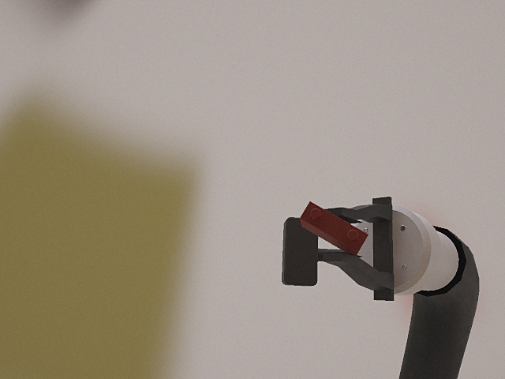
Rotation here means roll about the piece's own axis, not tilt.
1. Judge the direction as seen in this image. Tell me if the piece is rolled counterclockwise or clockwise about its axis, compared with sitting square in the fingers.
Clockwise
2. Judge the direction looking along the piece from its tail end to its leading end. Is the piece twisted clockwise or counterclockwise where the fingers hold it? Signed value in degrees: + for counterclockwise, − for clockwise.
+29
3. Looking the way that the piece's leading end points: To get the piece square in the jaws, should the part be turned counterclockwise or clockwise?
Clockwise
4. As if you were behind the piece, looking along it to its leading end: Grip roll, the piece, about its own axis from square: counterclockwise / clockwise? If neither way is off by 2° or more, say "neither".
Counterclockwise
